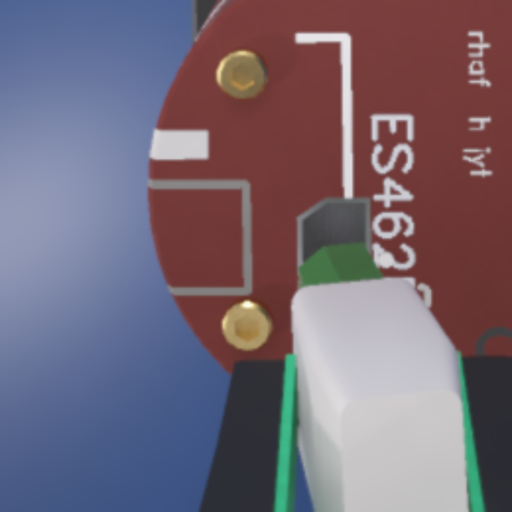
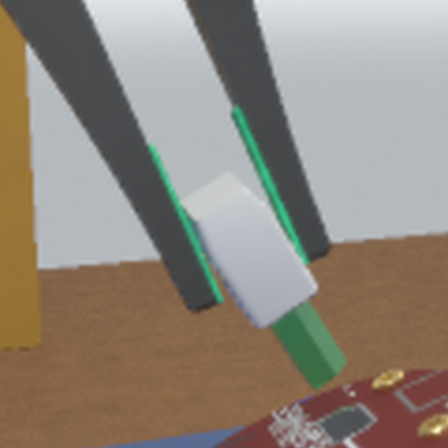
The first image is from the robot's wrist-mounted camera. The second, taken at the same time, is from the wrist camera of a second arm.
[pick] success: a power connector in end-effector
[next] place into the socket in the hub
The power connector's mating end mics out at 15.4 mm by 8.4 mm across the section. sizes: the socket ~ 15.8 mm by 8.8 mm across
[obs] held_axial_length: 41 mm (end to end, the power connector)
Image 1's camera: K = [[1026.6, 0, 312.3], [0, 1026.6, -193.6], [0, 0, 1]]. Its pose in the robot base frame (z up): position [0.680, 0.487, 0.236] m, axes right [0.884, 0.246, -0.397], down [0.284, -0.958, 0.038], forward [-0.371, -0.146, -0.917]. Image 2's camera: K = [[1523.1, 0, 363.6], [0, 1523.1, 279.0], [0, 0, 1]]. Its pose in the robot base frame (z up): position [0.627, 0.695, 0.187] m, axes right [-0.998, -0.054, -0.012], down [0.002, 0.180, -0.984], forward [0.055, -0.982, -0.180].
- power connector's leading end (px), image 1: [333, 308]
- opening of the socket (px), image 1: [334, 259]
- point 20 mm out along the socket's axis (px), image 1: [332, 338]
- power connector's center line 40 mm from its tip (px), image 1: [401, 471]
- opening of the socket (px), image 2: [346, 423]
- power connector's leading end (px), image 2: [321, 365]
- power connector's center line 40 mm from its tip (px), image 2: [216, 201]
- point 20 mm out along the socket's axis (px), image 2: [308, 332]
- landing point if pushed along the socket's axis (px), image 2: [346, 423]
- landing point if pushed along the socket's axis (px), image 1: [334, 260]
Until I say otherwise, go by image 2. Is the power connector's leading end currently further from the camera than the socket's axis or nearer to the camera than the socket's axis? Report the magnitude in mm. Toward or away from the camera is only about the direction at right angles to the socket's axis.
further, 0.2 mm
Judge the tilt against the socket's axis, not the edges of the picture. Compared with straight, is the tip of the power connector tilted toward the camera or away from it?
The tip is tilted 10° away from the camera.
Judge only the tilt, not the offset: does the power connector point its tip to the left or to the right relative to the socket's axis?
right
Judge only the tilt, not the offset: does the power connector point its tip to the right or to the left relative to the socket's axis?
right
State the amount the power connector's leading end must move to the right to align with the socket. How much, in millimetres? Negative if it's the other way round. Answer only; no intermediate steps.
0.0
